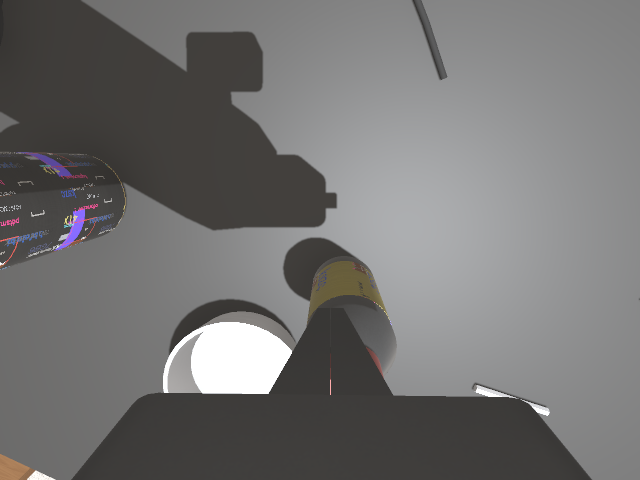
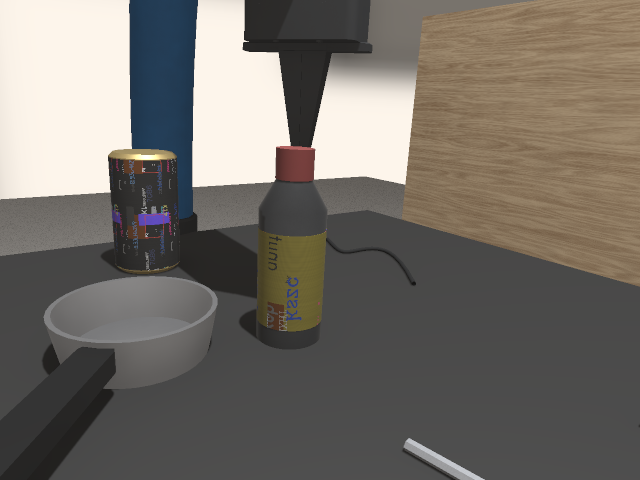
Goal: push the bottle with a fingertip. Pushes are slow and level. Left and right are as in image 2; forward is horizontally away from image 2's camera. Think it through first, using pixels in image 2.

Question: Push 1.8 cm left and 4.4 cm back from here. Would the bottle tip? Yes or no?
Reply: Center of mass: (291, 259)
Path: (300, 159) to (272, 165)
The push is 13.4 cm up, and the edge of the base is 2.5 cm past the center of mass.
Tipping takes table friction over about 0.2, and most tables have more.
Answer: Yes
